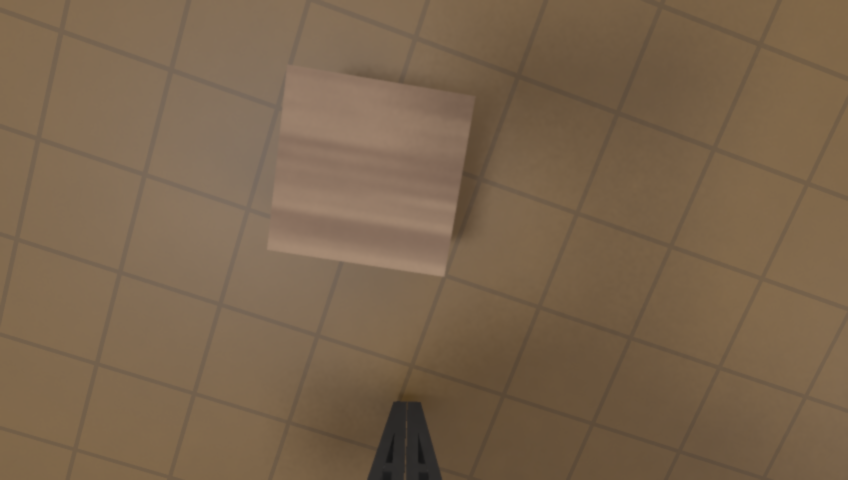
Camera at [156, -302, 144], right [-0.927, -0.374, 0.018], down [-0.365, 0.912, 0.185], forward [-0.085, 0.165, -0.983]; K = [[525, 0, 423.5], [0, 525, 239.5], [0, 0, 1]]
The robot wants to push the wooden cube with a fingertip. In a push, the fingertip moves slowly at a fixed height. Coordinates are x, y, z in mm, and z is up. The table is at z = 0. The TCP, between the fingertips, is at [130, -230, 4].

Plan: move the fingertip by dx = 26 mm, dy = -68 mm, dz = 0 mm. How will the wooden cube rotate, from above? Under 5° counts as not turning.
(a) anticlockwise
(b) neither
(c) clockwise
a
